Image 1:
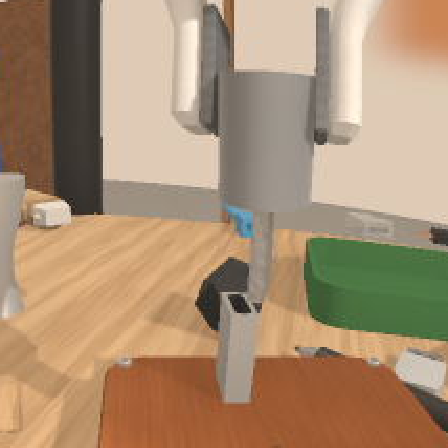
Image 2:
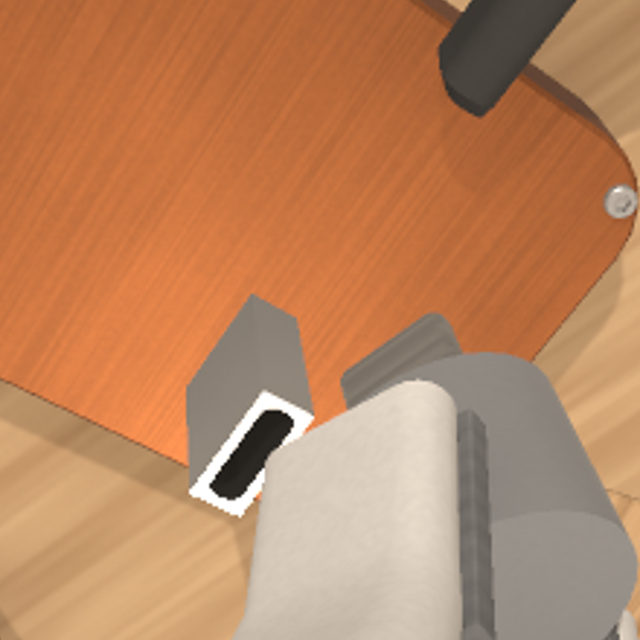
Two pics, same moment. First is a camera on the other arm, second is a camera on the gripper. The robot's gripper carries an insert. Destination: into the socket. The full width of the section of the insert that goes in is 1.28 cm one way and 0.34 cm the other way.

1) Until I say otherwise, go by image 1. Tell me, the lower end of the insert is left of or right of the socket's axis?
right
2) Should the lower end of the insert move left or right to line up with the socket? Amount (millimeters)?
left, 4.2 mm
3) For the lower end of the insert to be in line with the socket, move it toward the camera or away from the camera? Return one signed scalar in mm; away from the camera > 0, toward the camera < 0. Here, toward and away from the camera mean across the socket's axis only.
+23.6
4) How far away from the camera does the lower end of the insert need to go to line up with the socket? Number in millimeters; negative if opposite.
+23.6
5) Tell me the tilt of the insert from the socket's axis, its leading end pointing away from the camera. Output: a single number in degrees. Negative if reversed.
+1
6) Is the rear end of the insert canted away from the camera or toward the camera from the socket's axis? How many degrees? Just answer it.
toward, 1°
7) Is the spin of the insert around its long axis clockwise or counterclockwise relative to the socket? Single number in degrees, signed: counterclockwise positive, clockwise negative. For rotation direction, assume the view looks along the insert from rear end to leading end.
-19
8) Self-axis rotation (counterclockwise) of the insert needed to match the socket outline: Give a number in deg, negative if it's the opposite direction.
+19
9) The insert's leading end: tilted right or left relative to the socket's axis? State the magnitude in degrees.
0°
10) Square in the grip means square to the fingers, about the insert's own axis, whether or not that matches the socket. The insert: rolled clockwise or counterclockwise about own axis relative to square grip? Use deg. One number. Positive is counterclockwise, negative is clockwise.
0
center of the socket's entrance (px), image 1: [239, 303]
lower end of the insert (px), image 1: [258, 292]
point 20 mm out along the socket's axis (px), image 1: [244, 224]
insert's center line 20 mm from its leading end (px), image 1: [264, 193]
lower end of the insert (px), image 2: [394, 353]
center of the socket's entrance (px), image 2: [251, 455]
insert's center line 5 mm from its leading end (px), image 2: [403, 377]
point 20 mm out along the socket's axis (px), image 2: [262, 563]
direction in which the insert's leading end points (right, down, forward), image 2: [-0.19, -0.57, 0.80]
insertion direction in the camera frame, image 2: [-0.17, -0.58, 0.80]
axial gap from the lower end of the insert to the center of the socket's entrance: 11.5 mm
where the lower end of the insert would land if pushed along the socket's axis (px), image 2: [379, 300]
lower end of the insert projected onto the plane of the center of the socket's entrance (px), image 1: [253, 344]
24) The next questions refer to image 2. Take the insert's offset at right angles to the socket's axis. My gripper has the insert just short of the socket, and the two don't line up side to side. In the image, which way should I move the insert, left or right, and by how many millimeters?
Left, 17.2 mm
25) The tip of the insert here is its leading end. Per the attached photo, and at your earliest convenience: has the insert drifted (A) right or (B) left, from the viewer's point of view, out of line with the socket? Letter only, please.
A
